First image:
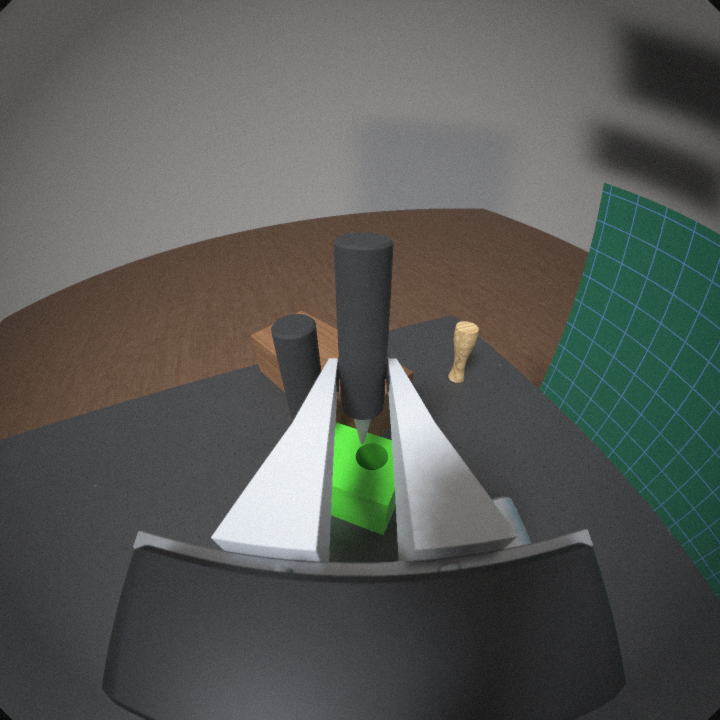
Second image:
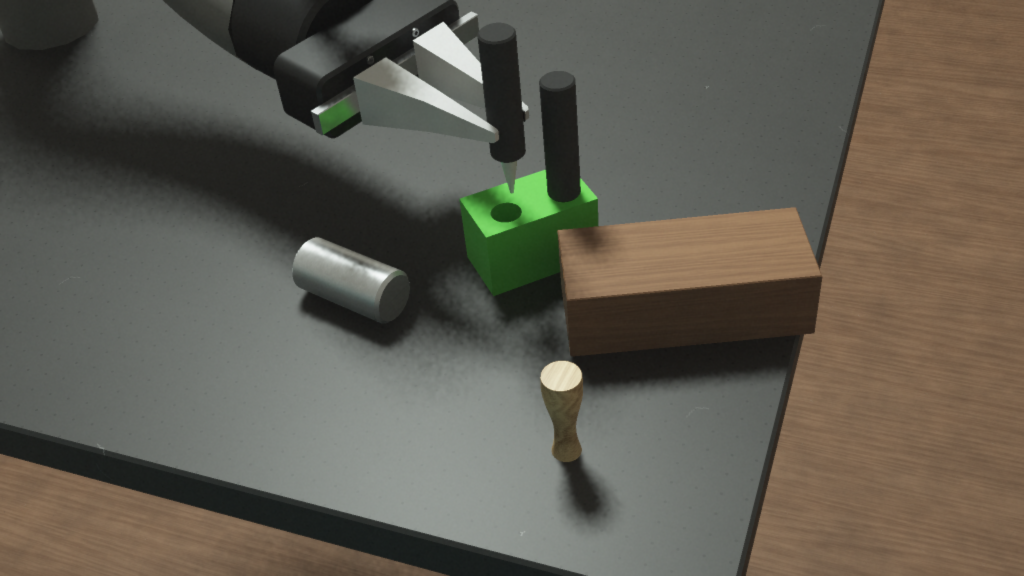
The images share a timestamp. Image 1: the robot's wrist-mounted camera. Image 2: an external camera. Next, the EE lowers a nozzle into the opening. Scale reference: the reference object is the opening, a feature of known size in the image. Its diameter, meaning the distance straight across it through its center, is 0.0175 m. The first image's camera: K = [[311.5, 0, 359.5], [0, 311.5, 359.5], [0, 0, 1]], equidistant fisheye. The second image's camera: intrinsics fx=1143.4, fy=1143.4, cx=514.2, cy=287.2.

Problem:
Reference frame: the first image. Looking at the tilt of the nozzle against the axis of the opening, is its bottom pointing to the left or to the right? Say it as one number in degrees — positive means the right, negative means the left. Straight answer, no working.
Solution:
-1
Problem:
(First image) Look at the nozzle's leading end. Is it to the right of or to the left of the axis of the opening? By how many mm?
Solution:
5 mm left
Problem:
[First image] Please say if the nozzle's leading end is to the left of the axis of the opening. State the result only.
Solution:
Yes
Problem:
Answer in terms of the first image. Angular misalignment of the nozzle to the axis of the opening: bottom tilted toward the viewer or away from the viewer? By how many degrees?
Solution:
1° toward
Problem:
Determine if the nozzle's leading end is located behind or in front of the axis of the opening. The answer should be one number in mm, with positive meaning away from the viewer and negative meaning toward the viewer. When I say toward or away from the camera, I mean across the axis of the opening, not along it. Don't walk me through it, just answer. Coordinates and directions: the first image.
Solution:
1
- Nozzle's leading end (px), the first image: x=362, y=442
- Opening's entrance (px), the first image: x=371, y=456
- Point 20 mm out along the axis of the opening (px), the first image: x=372, y=433
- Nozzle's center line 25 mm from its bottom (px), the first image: x=362, y=409
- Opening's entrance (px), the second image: x=506, y=212
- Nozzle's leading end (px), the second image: x=512, y=192
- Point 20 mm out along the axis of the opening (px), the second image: x=503, y=183
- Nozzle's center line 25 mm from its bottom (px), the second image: x=508, y=156
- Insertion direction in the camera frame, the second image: [0.08, 0.73, 0.68]
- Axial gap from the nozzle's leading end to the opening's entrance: 11 mm
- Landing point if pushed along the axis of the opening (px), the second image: x=513, y=208
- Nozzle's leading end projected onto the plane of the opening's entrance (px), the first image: x=362, y=454
